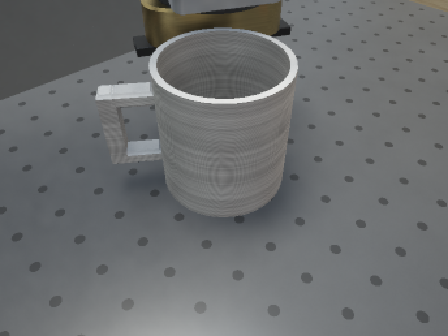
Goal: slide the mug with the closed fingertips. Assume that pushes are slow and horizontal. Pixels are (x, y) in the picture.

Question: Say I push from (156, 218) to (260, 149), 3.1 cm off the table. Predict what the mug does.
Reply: It slides, and turns counterclockwise by about 50° (seen from above).
